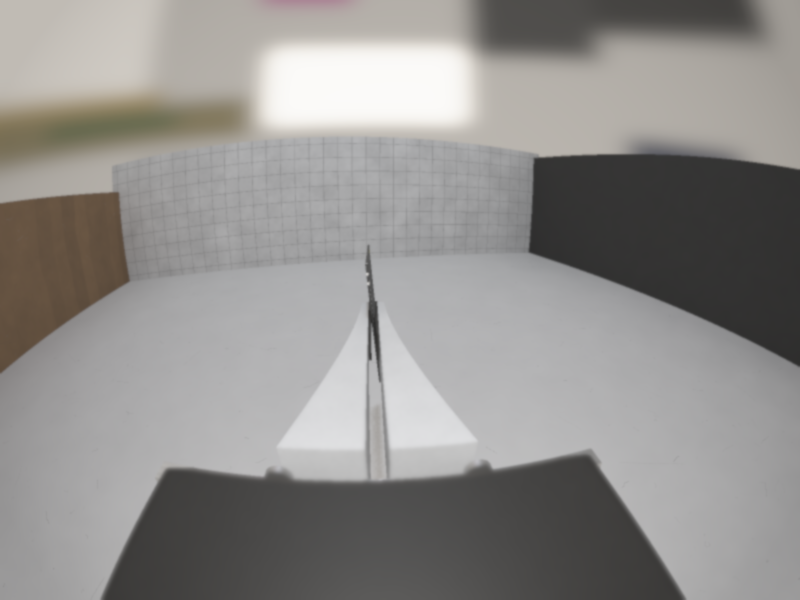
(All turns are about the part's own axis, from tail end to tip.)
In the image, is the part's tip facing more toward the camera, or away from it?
Away

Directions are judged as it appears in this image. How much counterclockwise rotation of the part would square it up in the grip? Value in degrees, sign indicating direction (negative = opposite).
-5
